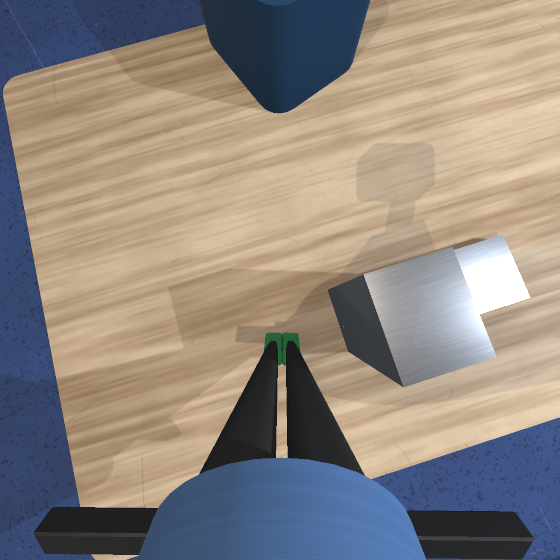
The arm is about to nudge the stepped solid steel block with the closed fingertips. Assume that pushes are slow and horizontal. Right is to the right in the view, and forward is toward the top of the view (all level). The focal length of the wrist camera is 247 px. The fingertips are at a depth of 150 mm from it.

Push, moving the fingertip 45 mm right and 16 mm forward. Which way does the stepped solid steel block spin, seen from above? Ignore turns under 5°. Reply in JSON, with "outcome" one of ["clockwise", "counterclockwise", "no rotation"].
{"outcome": "no rotation"}
